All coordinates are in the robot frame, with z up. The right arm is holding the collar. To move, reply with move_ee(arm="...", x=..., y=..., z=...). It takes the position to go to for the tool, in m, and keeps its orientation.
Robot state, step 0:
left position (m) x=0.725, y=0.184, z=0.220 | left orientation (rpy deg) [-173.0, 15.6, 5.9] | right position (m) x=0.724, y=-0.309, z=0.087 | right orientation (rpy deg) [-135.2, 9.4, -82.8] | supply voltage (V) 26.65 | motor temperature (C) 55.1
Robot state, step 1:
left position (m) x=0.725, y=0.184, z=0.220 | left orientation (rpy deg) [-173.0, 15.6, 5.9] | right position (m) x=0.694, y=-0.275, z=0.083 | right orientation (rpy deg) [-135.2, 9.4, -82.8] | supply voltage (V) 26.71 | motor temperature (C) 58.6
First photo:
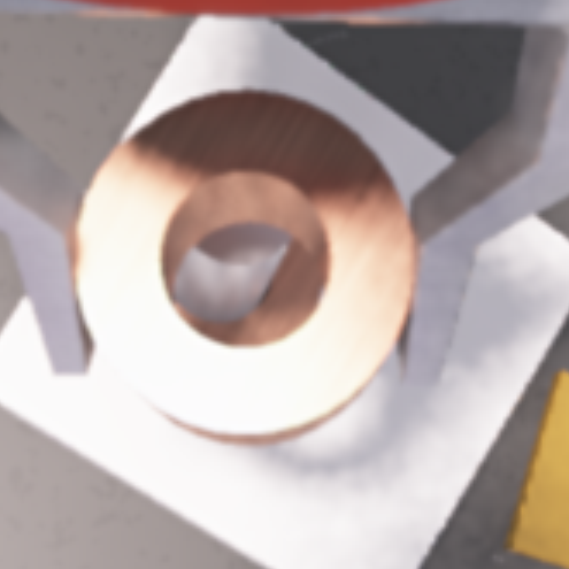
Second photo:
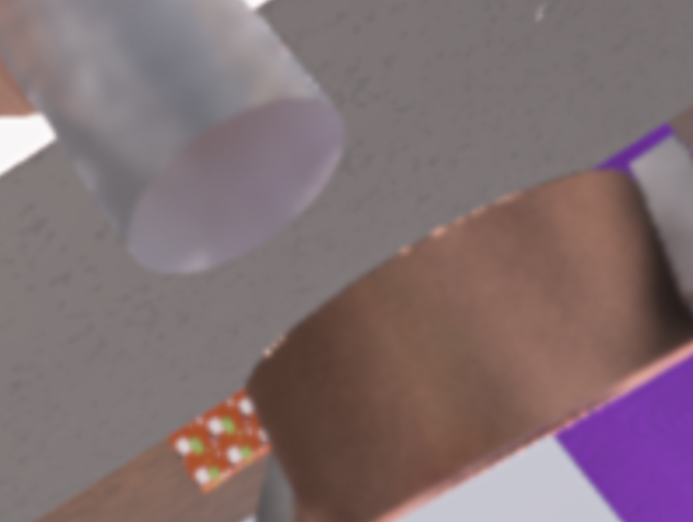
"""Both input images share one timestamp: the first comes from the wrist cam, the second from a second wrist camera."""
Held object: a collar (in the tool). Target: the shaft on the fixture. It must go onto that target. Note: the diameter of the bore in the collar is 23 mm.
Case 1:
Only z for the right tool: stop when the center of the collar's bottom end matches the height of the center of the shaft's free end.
move_ee(arm="right", x=0.694, y=-0.275, z=0.070)
